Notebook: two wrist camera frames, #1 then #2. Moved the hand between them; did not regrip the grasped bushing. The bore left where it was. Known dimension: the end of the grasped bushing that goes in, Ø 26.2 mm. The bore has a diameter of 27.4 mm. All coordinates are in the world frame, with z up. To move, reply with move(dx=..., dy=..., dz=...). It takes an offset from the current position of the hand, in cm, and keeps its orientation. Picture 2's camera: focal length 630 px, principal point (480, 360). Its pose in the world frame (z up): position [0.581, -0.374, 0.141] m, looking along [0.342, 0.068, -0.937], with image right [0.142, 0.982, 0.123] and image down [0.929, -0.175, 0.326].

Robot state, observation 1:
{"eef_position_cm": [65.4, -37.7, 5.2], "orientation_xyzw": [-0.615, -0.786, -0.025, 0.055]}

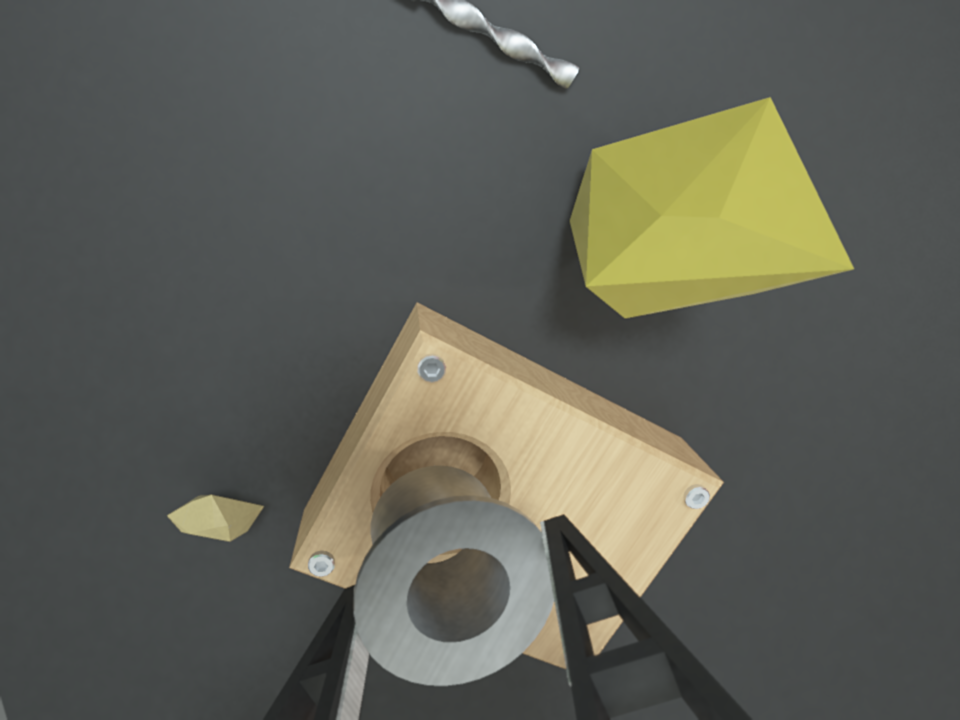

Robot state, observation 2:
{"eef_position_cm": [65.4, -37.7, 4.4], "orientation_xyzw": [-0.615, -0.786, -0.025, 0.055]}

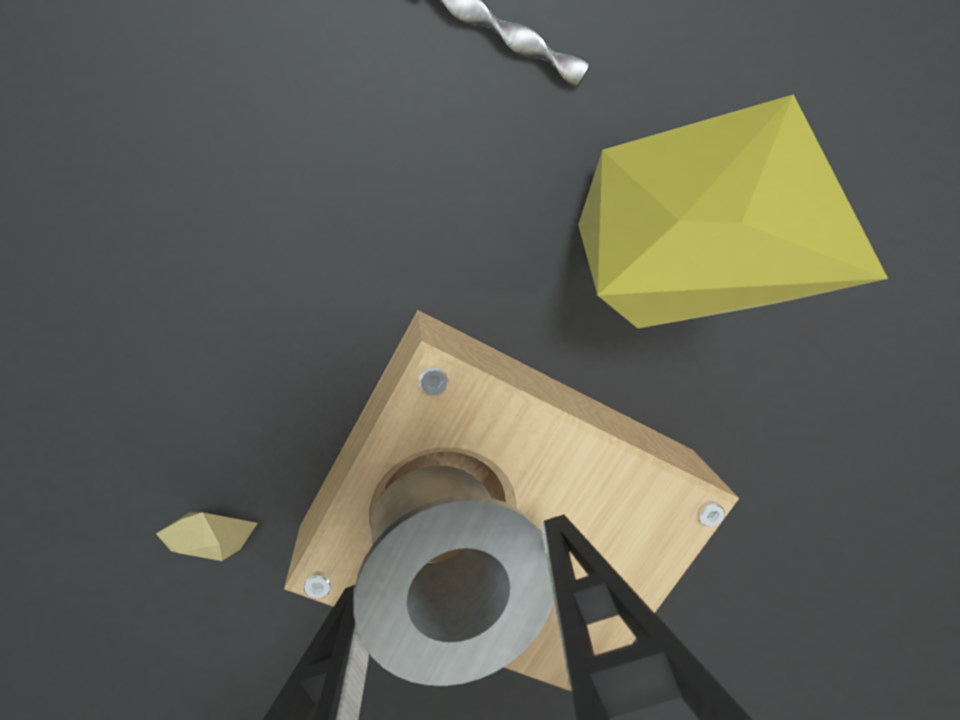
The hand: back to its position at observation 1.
move(dx=0.0, dy=0.0, dz=0.8)
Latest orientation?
[-0.615, -0.786, -0.025, 0.055]
